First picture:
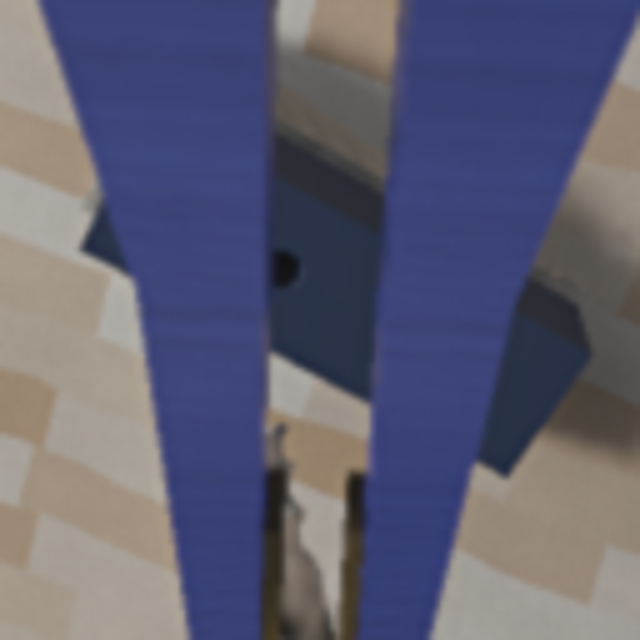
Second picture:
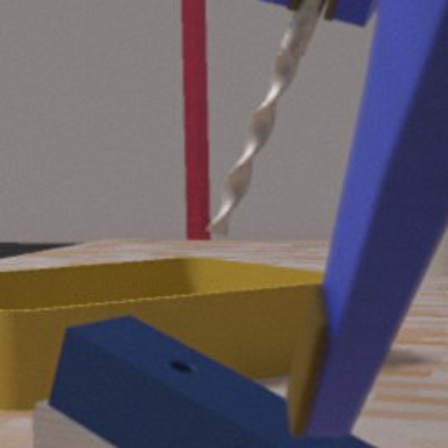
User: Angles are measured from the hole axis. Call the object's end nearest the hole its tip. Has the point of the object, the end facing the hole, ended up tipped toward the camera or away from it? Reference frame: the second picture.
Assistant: Toward the camera
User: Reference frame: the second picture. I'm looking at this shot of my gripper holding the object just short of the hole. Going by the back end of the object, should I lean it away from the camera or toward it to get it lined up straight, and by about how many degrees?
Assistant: Toward the camera, 3.2°
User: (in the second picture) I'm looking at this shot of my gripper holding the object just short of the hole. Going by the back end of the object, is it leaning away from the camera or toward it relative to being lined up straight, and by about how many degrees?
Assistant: Away from the camera, 3.2°
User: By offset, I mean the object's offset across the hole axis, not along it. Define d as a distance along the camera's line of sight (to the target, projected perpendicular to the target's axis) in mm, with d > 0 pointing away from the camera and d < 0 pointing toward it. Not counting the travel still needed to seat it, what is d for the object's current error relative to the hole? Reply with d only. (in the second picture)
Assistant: -8
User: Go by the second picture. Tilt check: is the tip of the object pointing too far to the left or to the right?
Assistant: left
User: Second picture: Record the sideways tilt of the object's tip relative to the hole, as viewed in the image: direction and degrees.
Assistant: Left, 6.9°
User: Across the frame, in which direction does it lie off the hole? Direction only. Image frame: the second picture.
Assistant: left
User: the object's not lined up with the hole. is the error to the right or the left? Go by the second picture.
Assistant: to the left
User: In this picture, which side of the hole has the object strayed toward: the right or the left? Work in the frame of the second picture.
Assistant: It has strayed toward the left.
